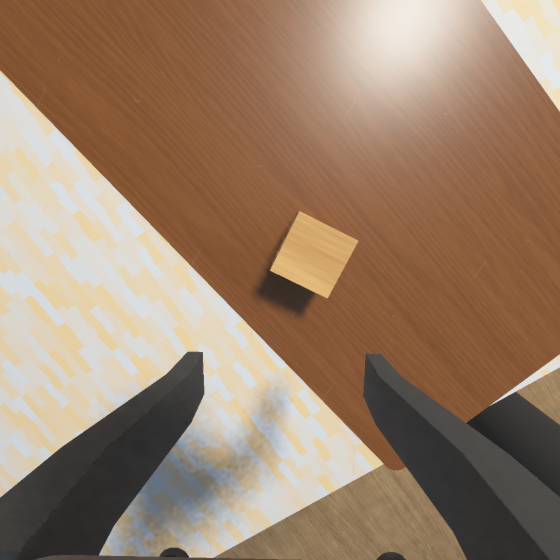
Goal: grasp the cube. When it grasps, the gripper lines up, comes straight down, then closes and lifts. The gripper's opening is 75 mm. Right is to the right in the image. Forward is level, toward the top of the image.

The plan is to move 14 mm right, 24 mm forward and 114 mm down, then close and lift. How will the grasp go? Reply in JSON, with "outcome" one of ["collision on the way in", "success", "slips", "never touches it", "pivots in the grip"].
{"outcome": "slips"}
